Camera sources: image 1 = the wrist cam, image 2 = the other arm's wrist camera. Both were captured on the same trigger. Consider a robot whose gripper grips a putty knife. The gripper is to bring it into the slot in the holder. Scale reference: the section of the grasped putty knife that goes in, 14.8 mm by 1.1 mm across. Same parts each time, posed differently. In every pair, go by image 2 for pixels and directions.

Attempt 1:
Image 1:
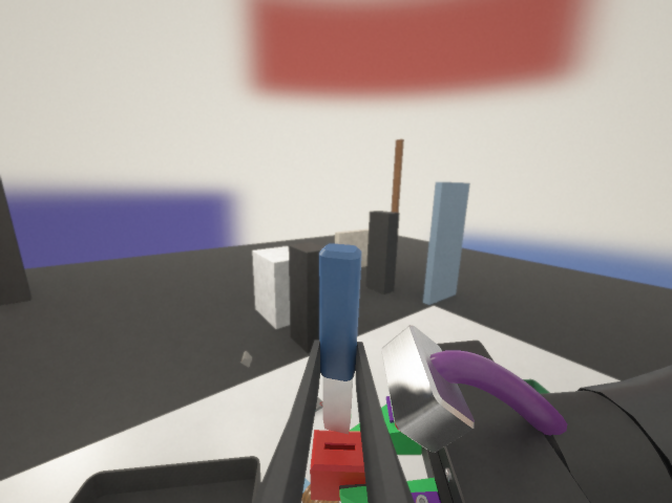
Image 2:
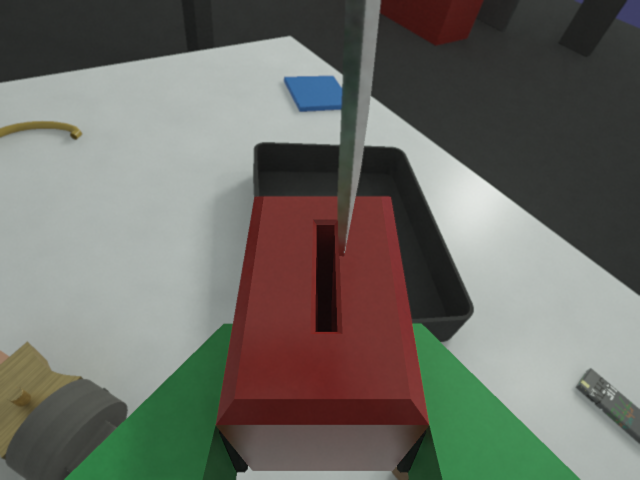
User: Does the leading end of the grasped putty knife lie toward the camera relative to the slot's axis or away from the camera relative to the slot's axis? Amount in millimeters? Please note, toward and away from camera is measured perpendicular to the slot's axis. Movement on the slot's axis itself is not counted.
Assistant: away, 2 mm
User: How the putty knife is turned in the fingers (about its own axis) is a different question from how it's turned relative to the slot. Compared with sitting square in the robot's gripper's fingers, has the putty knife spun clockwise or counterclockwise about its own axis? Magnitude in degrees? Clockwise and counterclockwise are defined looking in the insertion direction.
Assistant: clockwise, 11 degrees
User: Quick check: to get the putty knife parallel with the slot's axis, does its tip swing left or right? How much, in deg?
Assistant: 0 degrees
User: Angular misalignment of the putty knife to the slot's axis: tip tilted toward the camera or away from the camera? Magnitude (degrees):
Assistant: 0 degrees
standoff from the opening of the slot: 8 mm

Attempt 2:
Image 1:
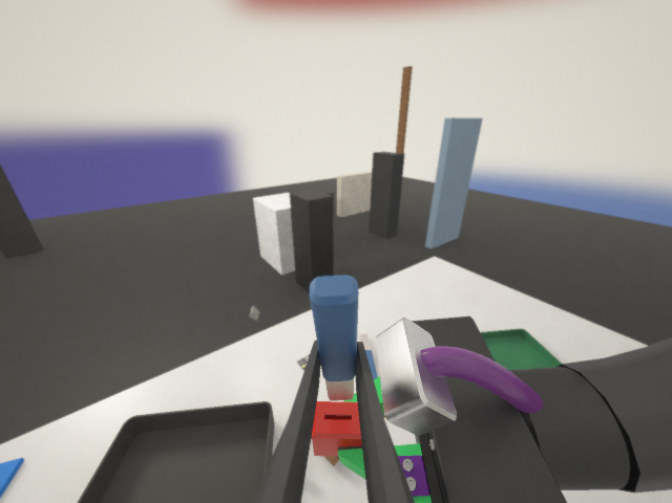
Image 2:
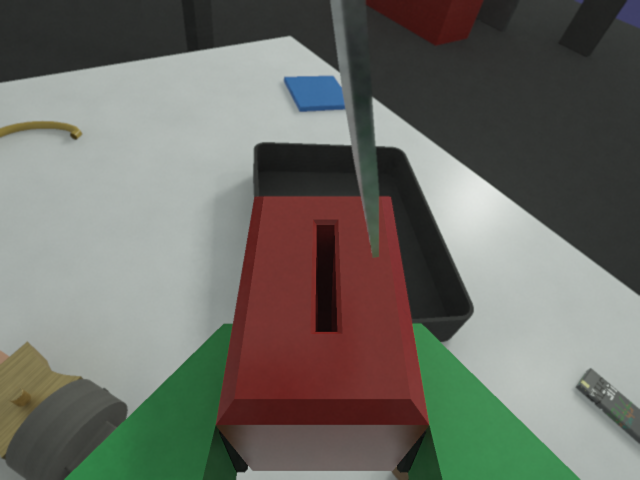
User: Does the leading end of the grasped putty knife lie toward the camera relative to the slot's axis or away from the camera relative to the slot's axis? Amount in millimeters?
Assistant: toward, 1 mm
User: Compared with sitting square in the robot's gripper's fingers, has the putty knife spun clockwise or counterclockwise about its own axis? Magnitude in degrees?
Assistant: counterclockwise, 4 degrees
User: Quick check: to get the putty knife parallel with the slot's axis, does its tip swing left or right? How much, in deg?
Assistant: left, 9 degrees
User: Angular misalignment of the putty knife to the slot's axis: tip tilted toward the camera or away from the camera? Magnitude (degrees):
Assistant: toward, 1 degree
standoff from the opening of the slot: 13 mm

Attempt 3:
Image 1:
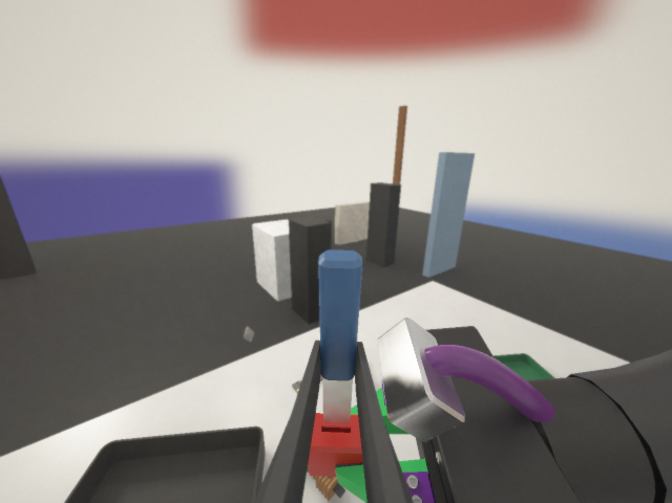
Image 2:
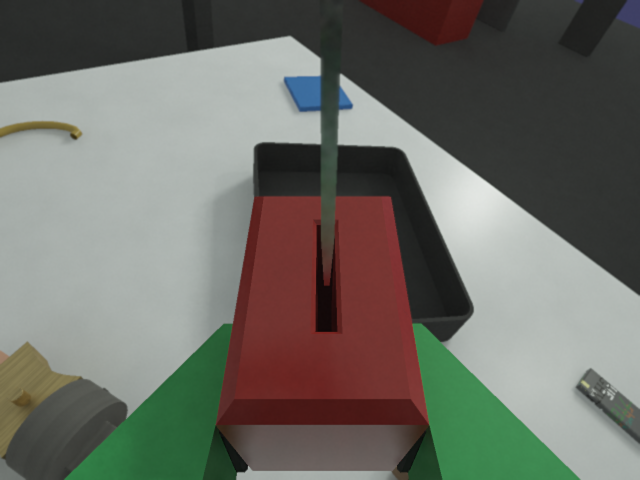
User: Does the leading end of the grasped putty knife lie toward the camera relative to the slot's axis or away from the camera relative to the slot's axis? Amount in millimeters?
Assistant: 0 mm
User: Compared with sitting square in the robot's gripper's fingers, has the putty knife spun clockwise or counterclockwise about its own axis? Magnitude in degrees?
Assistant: 0 degrees
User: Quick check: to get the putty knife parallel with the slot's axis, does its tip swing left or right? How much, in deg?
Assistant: 0 degrees
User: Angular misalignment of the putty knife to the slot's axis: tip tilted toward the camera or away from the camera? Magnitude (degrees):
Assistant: 0 degrees
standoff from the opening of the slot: 7 mm

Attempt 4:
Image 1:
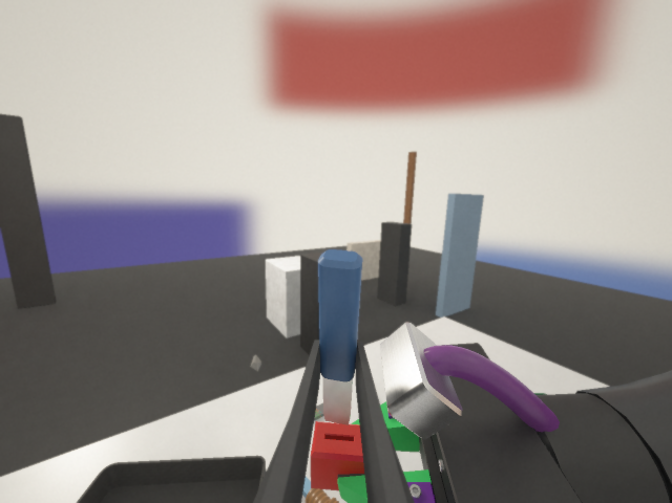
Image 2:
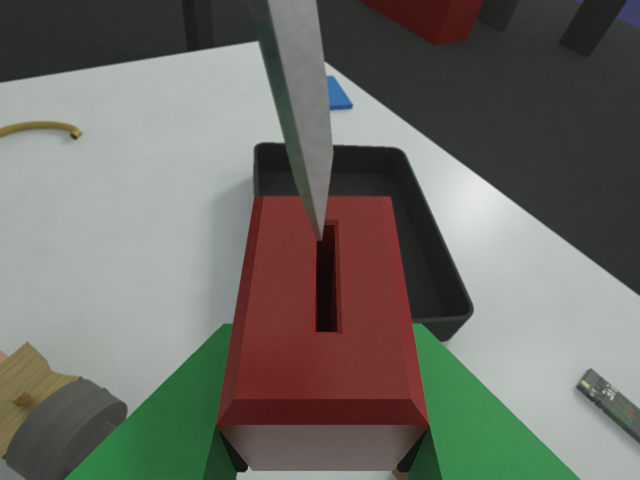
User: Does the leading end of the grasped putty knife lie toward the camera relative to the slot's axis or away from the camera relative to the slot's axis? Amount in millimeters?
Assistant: away, 2 mm
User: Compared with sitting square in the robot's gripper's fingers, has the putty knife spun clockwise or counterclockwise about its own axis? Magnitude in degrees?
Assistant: clockwise, 9 degrees
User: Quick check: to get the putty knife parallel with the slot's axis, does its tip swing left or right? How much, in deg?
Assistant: left, 8 degrees
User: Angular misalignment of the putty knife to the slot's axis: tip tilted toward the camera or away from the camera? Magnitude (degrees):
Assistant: away, 1 degree
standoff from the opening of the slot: 11 mm
